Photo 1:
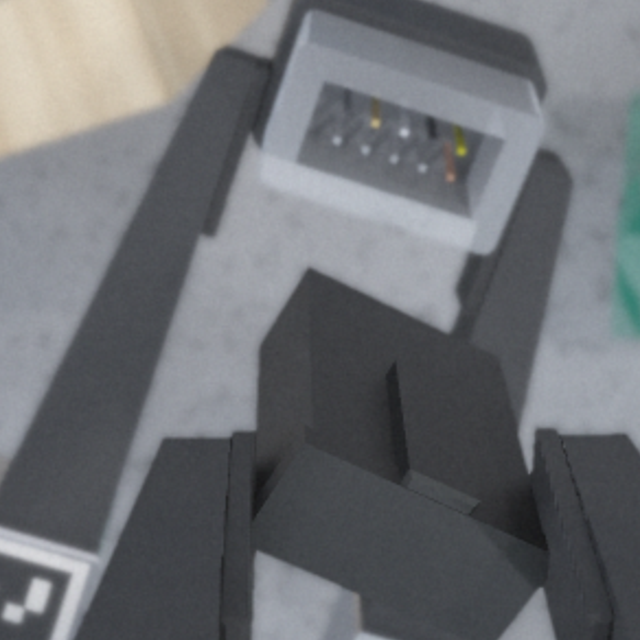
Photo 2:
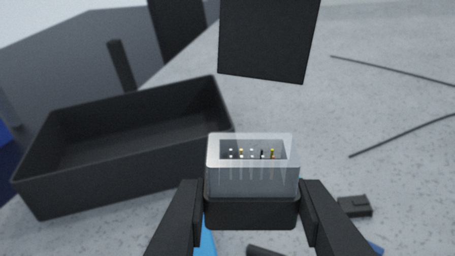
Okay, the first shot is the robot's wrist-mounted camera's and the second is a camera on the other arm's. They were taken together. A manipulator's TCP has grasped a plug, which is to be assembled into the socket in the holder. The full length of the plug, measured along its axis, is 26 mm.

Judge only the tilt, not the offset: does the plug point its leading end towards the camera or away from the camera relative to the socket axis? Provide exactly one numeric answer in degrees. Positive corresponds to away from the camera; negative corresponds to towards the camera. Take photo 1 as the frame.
-1
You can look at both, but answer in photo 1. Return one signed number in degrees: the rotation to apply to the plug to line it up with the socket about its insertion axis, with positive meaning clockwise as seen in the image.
-11
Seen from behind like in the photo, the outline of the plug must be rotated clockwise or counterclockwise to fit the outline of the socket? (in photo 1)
counterclockwise
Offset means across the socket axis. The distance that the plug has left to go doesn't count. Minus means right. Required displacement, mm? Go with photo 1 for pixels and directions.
-2.1 mm
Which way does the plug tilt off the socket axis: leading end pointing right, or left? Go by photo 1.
left
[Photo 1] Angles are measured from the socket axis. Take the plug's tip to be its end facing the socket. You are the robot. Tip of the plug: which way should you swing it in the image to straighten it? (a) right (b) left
a
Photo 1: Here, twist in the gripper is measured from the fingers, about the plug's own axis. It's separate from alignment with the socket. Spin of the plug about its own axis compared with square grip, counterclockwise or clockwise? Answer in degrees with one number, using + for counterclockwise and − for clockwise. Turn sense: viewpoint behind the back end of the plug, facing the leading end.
-29
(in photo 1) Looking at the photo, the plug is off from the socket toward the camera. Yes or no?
No
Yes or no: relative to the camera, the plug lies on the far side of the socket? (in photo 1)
Yes
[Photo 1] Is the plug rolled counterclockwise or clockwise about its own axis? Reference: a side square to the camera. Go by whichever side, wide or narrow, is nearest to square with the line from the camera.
clockwise
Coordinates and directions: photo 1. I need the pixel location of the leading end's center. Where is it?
[379, 349]
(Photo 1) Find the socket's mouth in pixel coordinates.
[399, 151]
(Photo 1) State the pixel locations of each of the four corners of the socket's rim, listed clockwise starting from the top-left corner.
[324, 80], [505, 139], [472, 220], [294, 163]
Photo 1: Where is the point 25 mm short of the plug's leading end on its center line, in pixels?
[400, 545]
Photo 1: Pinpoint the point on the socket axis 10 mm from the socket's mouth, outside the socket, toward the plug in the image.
[400, 192]
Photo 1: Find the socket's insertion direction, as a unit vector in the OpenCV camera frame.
[0.04, -0.40, 0.91]
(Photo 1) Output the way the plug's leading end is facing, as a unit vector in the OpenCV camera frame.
[-0.02, -0.42, 0.91]
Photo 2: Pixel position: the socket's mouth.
[252, 148]
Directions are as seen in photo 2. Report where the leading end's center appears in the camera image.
[261, 71]
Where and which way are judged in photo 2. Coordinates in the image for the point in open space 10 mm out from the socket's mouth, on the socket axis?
[253, 119]
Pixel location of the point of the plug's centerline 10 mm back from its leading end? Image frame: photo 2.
[267, 26]
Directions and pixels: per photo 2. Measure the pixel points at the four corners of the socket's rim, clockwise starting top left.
[219, 139], [282, 139], [287, 159], [218, 159]
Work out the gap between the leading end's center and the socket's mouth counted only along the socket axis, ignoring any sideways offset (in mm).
26.9 mm
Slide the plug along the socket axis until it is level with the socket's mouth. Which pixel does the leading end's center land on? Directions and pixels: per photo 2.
[255, 165]
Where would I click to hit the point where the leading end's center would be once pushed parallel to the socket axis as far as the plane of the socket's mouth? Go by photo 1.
[379, 214]
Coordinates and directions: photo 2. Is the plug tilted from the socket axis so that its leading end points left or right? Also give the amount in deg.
left, 4°
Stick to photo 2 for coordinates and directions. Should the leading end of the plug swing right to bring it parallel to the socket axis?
yes
